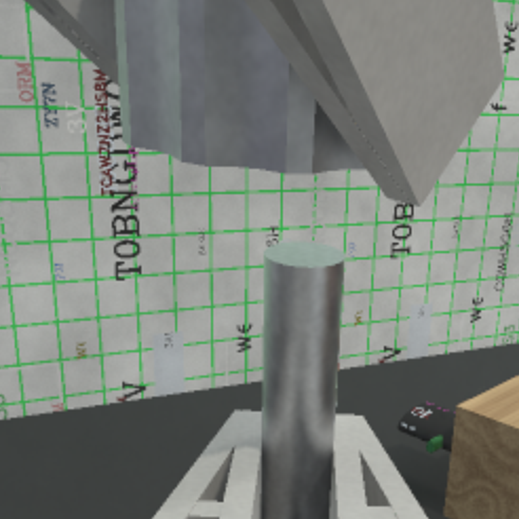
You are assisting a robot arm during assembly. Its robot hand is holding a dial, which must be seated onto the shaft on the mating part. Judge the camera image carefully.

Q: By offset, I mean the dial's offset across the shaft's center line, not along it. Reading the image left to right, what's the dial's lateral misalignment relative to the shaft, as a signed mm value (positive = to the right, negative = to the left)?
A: -3.7 mm

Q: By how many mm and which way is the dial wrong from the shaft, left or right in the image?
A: 3.7 mm left

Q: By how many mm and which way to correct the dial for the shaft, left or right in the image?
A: 3.7 mm right

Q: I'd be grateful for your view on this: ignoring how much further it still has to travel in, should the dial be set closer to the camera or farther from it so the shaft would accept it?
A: closer
